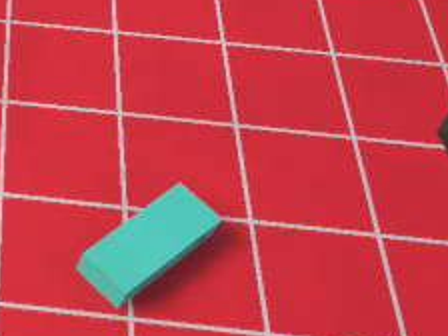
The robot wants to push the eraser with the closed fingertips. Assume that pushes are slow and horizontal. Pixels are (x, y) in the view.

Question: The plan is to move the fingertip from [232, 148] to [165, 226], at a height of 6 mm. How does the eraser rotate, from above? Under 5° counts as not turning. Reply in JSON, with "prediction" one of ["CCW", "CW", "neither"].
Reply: {"prediction": "neither"}
